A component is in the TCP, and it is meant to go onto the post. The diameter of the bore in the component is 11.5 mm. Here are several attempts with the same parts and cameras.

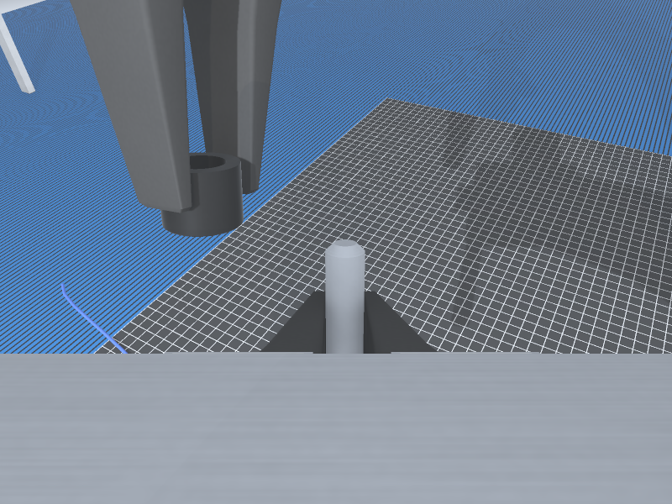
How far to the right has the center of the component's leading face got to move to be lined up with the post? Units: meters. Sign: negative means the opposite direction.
0.029
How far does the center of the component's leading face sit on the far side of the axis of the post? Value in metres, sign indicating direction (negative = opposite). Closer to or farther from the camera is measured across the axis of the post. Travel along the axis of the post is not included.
0.016
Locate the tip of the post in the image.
(345, 242)
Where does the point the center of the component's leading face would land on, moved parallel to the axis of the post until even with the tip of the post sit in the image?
(204, 226)

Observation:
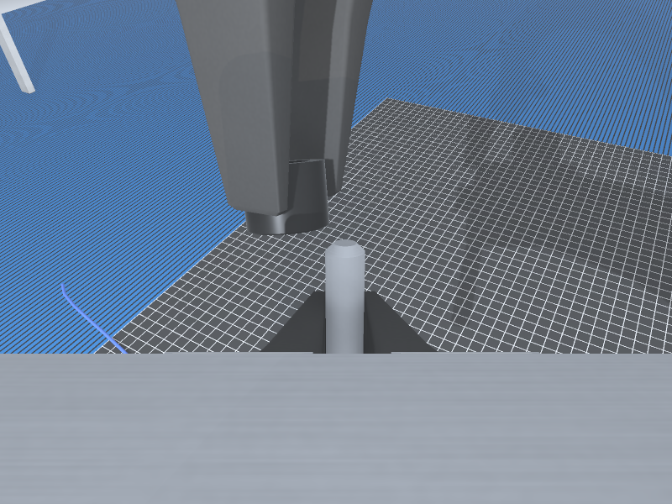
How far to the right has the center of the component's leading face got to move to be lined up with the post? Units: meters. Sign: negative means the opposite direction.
0.012
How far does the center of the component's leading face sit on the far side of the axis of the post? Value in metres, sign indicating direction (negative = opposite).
0.007
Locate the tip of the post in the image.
(345, 242)
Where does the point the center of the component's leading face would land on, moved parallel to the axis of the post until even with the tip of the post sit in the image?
(288, 233)

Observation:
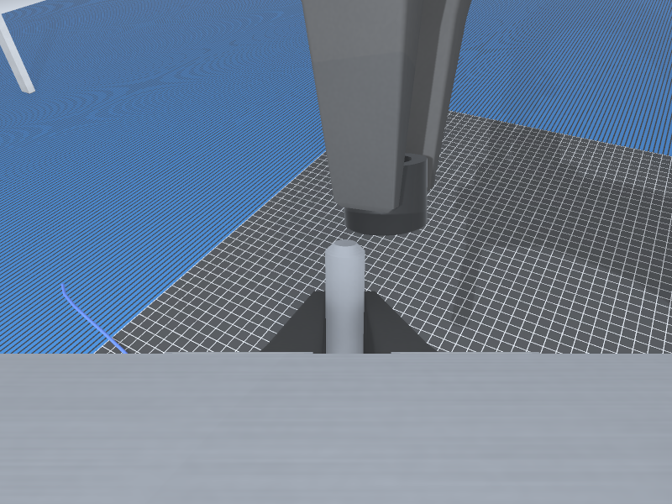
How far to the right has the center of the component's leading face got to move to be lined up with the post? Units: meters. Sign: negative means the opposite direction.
-0.008
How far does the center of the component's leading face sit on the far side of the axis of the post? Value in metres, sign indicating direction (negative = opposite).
0.008
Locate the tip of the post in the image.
(345, 242)
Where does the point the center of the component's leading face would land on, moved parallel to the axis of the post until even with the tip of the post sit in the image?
(385, 231)

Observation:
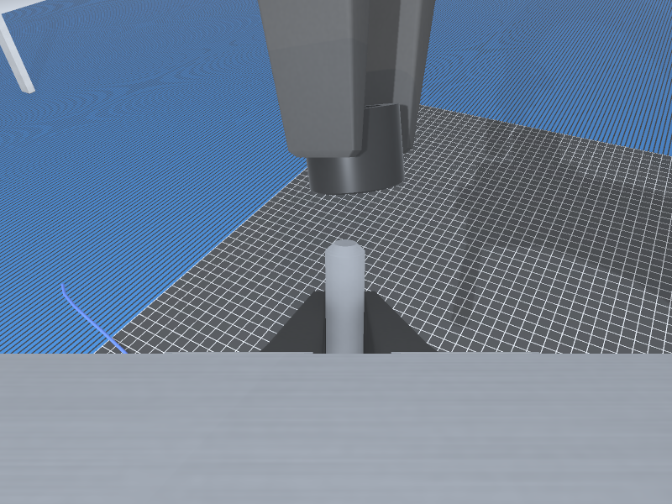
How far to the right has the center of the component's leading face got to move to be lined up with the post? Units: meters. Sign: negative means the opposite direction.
-0.002
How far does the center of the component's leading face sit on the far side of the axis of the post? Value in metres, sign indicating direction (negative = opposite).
-0.004
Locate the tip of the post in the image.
(345, 242)
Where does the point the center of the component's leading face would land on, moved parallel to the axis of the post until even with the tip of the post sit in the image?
(356, 250)

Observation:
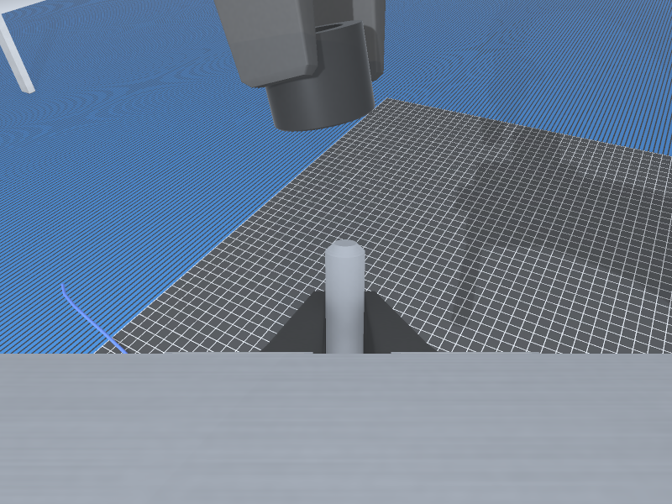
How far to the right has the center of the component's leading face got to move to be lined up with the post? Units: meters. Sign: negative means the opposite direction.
0.004
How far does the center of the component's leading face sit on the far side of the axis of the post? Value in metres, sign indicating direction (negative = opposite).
-0.007
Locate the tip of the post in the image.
(345, 242)
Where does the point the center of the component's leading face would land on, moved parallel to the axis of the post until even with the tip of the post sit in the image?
(325, 254)

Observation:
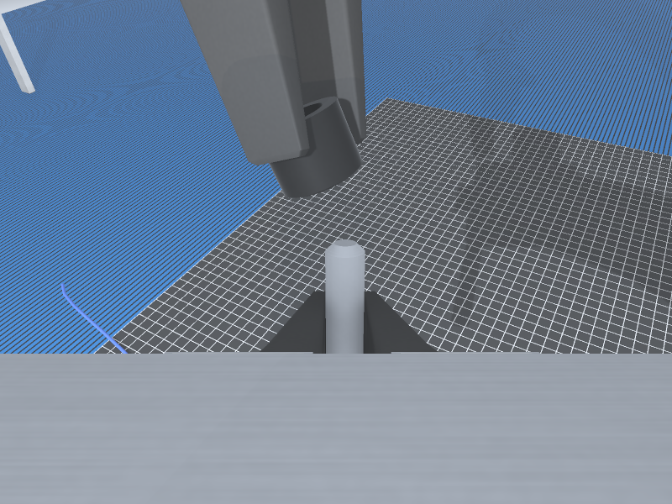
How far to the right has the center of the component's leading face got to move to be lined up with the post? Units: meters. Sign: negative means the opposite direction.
0.004
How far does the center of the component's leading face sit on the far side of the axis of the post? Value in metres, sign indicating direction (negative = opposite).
0.007
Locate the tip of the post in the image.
(345, 242)
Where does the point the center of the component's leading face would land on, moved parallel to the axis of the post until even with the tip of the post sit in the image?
(323, 233)

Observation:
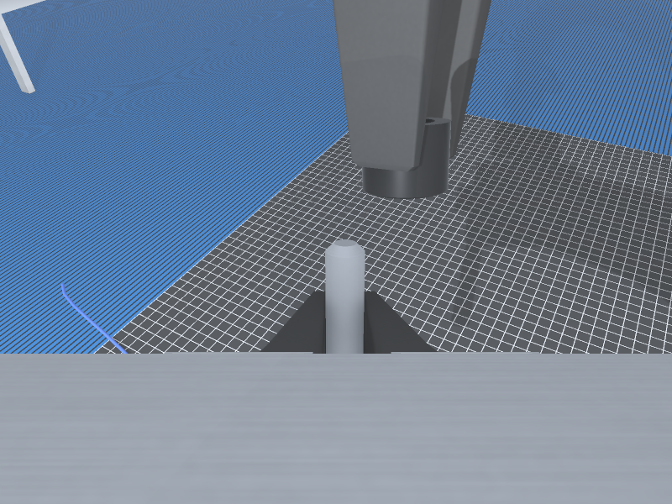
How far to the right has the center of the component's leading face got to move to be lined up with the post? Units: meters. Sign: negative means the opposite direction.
-0.012
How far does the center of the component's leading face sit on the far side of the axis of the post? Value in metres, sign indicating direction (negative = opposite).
0.007
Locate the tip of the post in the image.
(345, 242)
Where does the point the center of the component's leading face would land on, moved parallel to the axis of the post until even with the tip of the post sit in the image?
(402, 233)

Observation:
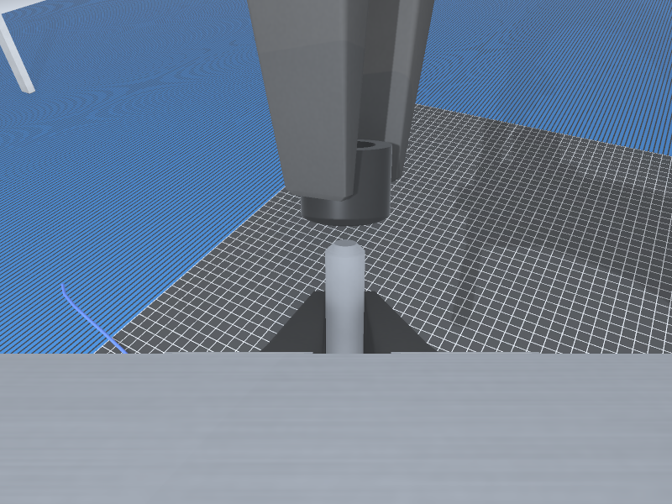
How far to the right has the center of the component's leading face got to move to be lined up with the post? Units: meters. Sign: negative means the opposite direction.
0.000
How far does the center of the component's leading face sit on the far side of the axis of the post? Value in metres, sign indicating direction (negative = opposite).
0.000
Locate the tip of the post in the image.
(345, 242)
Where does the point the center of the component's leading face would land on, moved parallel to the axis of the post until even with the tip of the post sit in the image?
(345, 242)
